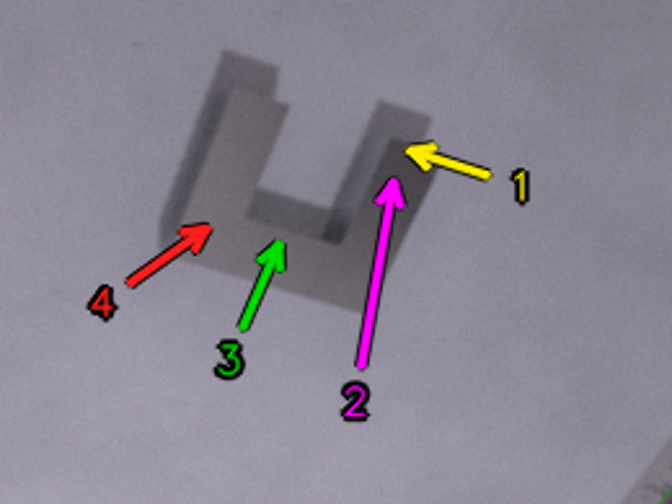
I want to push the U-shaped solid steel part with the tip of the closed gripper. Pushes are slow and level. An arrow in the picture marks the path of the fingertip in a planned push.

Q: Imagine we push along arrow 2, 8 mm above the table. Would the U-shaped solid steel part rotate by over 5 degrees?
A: Yes
